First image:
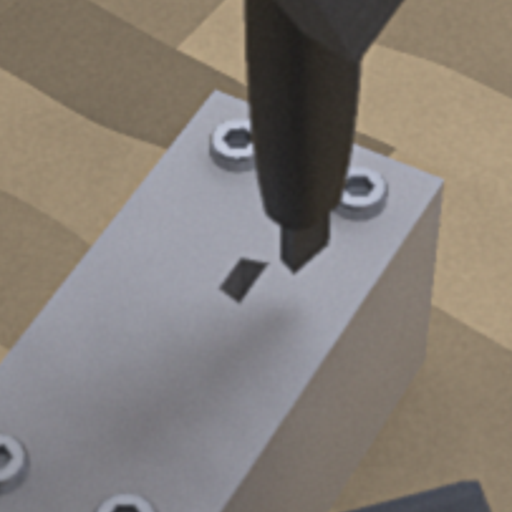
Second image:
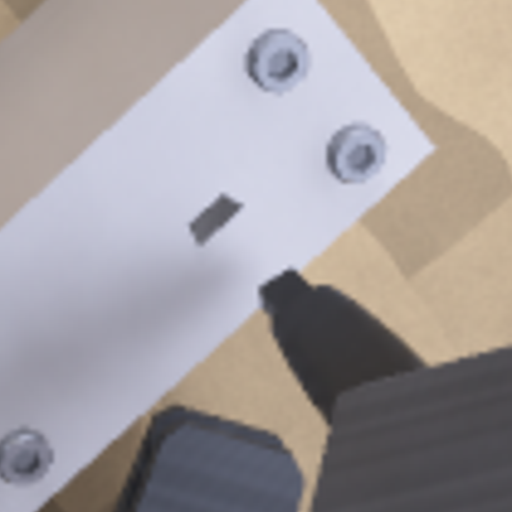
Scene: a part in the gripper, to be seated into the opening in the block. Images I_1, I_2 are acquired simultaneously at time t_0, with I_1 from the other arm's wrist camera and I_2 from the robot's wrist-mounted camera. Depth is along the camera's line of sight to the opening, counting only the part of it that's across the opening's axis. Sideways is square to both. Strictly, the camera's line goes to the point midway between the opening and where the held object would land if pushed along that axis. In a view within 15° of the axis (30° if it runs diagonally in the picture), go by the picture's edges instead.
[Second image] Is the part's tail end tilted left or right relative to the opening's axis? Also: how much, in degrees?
0.3° right
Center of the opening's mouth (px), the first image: (242, 278)
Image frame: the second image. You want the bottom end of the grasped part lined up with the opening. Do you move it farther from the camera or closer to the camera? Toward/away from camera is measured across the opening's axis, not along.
Closer
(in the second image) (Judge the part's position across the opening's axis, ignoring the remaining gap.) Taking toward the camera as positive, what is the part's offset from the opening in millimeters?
-6 mm
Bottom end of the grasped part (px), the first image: (302, 254)
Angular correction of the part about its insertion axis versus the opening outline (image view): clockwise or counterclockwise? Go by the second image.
counterclockwise
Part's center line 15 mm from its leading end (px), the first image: (303, 114)
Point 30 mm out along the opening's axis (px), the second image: (362, 389)
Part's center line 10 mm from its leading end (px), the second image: (327, 338)
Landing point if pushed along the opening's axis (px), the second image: (254, 256)
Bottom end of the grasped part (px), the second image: (278, 284)
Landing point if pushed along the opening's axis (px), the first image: (302, 300)
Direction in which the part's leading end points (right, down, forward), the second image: [-0.38, -0.51, 0.77]
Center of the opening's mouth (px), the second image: (213, 218)
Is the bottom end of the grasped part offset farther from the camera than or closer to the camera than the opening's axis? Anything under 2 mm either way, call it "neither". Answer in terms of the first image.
Closer
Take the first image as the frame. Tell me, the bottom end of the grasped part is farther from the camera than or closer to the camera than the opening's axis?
Closer
